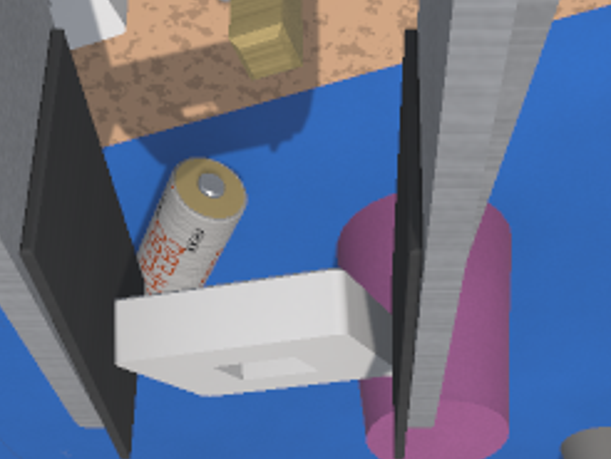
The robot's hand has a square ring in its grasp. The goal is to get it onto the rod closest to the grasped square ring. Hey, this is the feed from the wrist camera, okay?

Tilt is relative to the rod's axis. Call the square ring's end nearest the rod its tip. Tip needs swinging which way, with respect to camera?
Away from the camera.
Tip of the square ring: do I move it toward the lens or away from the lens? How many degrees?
Away from the lens, 22°
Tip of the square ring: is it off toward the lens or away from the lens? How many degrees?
Toward the lens, 22°
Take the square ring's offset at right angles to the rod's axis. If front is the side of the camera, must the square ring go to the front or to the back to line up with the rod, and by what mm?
To the front, 4.4 mm.
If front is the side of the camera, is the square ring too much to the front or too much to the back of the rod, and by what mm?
Too much to the back, 4.4 mm.
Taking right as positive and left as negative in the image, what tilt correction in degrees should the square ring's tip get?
4°
